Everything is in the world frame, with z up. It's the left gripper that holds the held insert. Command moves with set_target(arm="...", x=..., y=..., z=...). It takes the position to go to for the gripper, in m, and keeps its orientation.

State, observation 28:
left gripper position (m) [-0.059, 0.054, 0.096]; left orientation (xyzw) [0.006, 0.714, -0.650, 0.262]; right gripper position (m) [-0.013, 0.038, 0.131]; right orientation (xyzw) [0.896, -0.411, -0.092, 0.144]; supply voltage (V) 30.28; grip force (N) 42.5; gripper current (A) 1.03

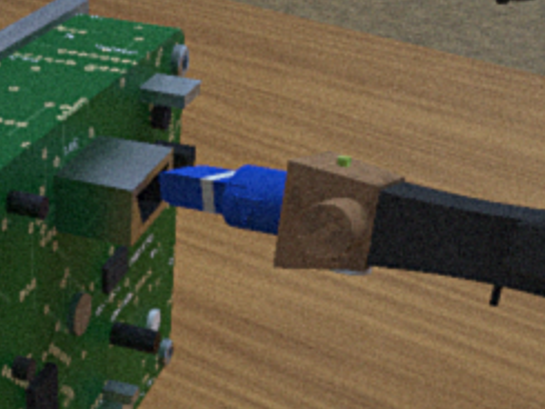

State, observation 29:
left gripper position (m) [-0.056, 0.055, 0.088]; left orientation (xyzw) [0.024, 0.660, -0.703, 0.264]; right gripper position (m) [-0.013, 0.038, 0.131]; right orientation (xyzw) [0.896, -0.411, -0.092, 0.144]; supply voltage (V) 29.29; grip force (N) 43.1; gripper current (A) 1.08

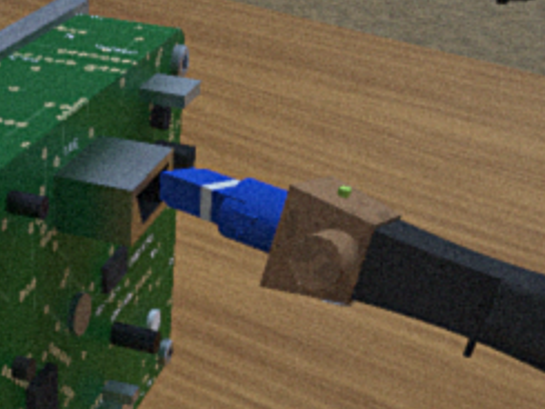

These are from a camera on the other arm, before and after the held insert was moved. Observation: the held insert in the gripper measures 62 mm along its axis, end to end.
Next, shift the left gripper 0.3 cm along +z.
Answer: set_target(arm="left", x=-0.056, y=0.055, z=0.091)

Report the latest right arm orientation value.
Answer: [0.896, -0.411, -0.092, 0.144]
